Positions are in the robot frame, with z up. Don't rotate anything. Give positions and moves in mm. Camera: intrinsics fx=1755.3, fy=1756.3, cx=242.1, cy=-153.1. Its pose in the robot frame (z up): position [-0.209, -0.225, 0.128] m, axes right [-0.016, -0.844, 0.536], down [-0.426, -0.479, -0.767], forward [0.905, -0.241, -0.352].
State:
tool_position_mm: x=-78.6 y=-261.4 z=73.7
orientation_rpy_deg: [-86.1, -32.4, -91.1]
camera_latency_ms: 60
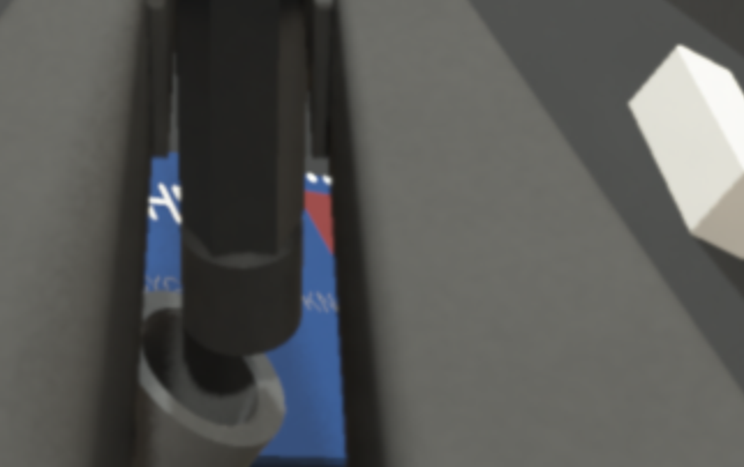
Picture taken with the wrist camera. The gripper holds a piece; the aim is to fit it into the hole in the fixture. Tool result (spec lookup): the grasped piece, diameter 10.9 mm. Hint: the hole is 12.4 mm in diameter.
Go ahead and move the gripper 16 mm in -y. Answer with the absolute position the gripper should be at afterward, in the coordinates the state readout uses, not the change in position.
x=-78.6 y=-277.4 z=73.7

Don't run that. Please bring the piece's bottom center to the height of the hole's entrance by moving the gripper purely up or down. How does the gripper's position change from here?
x=0.0 y=0.0 z=-3.6

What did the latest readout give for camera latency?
60 ms
